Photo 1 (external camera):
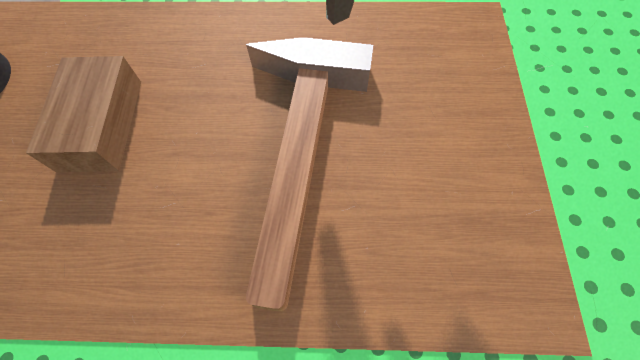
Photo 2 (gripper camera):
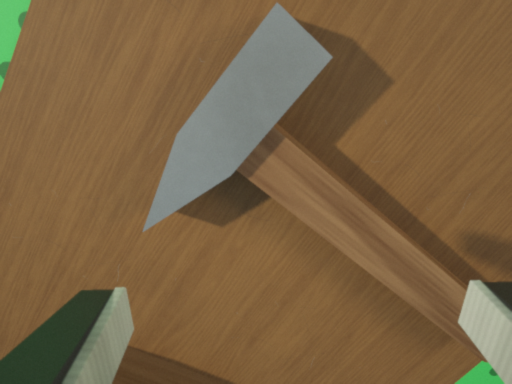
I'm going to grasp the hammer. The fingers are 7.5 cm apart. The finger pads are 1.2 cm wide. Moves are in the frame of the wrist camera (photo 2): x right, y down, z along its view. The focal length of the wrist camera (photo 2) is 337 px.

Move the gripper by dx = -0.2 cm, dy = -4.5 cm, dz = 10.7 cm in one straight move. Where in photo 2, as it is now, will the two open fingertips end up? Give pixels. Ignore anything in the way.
(200, 156) and (338, 154)

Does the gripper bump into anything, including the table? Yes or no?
Yes
